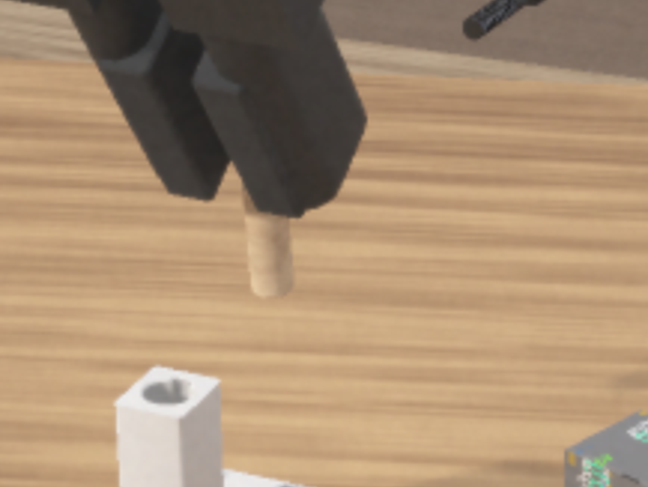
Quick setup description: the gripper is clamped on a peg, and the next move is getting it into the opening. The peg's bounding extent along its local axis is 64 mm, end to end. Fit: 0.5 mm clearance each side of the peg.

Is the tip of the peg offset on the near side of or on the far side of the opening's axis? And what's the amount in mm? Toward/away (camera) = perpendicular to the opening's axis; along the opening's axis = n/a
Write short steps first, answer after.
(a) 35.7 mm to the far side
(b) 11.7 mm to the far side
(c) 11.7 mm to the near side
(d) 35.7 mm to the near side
Tip at x=273, y=288, opening at x=168, y=391
Gap along the axis ≈ 1.5 mm
Pushed straight in, it lands at x=273, y=295
Its miss has a component of 93.2 px to the far side
Scale that way ≈ 2.61 px/mm
Offset = 93.2 / 2.61 = 35.7 mm
Final answer: a
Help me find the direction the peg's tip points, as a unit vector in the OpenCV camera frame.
[0.01, 0.79, 0.62]
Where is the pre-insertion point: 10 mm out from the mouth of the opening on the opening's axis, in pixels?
x=165, y=338
